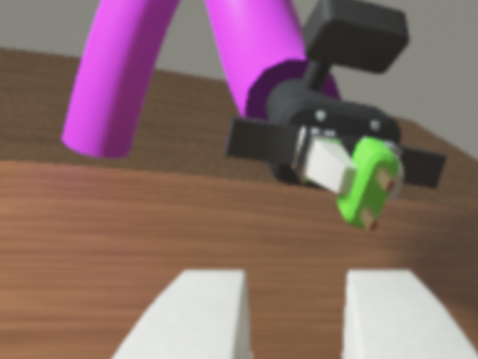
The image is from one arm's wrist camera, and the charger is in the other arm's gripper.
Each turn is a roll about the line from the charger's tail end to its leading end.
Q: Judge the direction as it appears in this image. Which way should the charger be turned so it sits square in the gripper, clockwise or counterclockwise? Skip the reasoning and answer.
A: Counterclockwise
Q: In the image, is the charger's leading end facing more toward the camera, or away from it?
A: Toward
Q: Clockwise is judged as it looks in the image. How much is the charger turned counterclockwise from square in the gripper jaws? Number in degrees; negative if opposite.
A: -4.9
